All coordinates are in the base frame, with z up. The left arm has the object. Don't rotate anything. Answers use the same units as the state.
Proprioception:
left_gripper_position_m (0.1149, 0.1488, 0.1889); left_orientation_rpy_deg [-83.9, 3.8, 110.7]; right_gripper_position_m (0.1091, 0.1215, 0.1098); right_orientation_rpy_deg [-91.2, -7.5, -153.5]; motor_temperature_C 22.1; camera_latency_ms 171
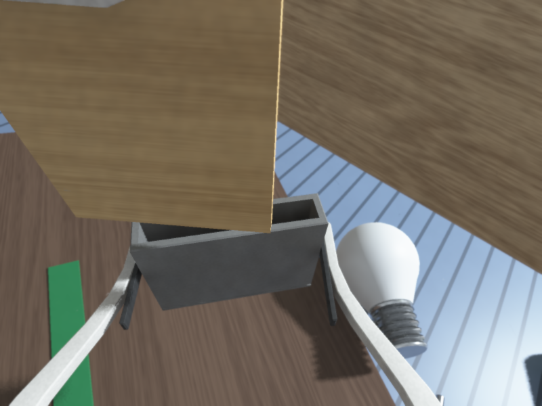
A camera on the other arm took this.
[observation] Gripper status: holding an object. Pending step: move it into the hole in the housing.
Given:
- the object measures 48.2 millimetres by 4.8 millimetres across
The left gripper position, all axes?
(0.1149, 0.1488, 0.1889)

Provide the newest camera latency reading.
171 ms

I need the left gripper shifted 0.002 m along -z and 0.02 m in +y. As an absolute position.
(0.1149, 0.1688, 0.1869)
